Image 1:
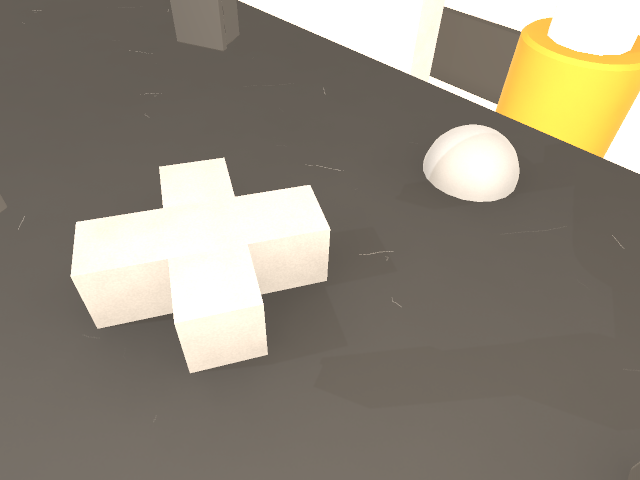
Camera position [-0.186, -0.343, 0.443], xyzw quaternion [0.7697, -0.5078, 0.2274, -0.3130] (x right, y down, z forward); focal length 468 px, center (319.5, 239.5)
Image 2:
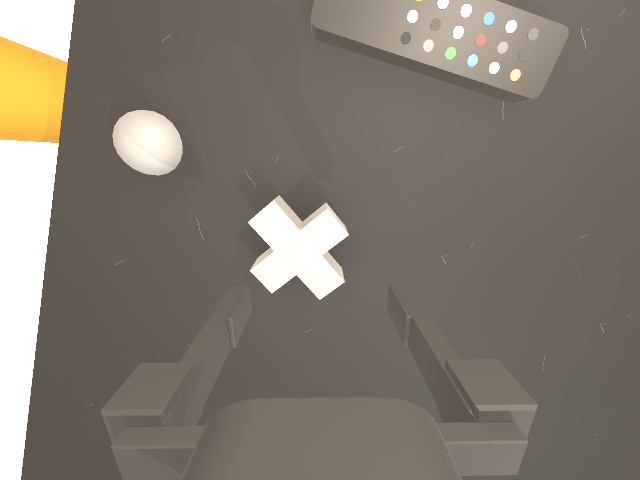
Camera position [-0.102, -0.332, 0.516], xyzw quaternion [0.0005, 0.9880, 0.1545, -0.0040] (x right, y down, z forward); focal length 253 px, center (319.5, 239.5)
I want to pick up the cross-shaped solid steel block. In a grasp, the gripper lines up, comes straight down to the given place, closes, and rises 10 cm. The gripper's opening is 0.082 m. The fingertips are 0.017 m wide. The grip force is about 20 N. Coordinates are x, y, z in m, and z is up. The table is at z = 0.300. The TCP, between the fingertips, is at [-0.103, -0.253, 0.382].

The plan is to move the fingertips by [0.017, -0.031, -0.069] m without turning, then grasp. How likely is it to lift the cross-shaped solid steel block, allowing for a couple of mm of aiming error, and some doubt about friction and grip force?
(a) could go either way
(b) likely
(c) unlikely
a

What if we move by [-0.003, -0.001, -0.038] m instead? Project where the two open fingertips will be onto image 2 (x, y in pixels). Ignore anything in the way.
[268, 270] and [378, 269]

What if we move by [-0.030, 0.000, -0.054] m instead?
[305, 262] and [407, 261]
